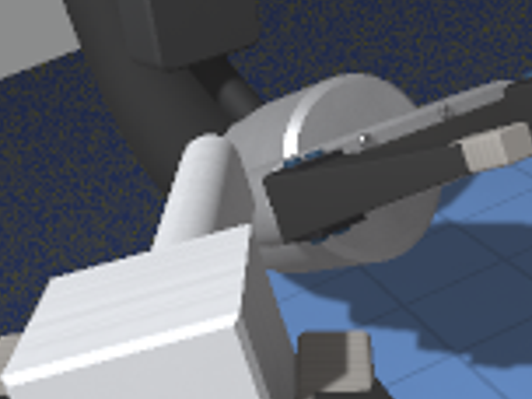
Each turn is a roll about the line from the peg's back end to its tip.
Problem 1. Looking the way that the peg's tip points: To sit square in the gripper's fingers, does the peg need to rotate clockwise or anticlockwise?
Clockwise
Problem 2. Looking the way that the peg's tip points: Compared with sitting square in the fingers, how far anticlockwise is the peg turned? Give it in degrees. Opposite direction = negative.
15.5
